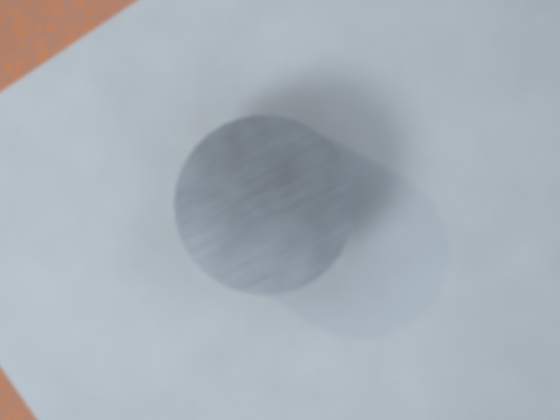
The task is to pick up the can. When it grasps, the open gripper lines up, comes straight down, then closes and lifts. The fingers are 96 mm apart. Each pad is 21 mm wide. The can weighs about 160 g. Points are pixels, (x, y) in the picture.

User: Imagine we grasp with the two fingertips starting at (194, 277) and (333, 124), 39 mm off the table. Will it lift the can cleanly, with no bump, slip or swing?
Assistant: No
